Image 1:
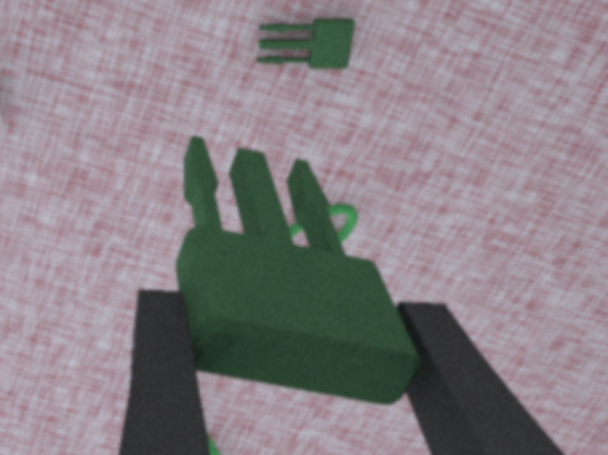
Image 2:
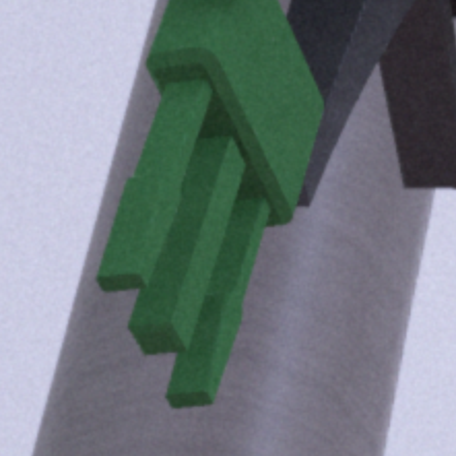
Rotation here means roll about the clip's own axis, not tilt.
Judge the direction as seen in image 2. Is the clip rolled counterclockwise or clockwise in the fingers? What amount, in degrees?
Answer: Counterclockwise, 9°
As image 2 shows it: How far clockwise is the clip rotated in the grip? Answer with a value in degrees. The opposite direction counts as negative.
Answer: -9
